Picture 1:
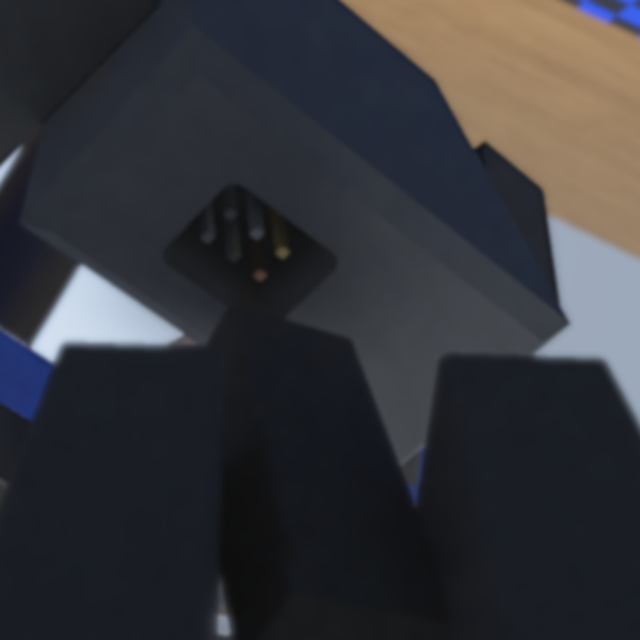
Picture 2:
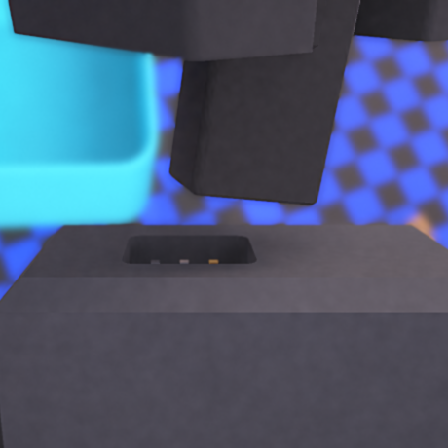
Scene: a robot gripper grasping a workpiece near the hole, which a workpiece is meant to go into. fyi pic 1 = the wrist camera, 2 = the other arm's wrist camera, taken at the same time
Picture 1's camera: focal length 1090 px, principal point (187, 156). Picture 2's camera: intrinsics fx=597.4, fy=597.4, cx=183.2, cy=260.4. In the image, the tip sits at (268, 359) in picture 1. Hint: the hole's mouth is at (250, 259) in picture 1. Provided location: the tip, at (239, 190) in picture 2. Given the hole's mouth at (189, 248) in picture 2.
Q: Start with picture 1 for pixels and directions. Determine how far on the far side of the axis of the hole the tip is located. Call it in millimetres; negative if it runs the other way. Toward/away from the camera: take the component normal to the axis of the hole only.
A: 4.7
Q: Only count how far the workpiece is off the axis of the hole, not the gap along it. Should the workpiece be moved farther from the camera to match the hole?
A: No
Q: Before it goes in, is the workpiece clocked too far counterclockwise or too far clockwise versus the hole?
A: counterclockwise
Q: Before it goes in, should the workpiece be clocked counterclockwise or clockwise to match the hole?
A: clockwise
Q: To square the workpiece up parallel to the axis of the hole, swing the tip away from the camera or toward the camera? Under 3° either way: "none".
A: away
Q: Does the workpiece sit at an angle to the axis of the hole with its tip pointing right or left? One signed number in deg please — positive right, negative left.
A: -6
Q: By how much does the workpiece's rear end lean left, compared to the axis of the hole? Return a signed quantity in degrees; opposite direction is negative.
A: -6
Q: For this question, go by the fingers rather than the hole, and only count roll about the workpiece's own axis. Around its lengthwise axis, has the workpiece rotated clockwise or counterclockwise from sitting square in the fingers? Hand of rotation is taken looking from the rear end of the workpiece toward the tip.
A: clockwise
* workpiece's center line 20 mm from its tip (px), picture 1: (340, 616)
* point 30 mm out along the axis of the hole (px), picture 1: (291, 607)
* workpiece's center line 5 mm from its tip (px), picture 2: (251, 123)
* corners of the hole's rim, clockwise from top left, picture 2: (129, 235), (247, 235), (258, 264), (120, 264)
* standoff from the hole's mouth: 5.4 mm
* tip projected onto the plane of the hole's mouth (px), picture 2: (237, 259)
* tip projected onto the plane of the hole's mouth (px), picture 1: (262, 313)
